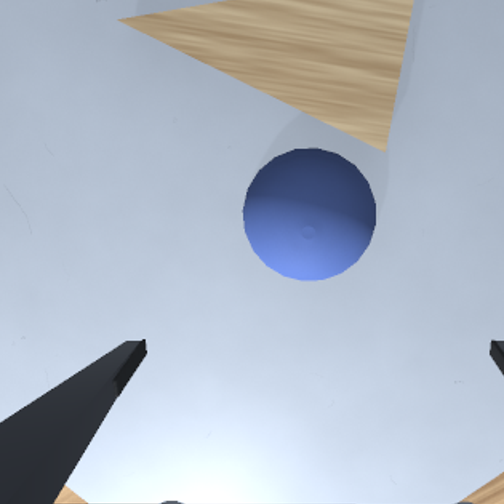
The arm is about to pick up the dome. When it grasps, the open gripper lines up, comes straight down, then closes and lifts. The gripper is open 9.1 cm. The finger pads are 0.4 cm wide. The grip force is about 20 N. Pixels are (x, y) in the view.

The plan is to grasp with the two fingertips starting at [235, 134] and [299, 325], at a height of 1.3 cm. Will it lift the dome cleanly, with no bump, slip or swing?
No.
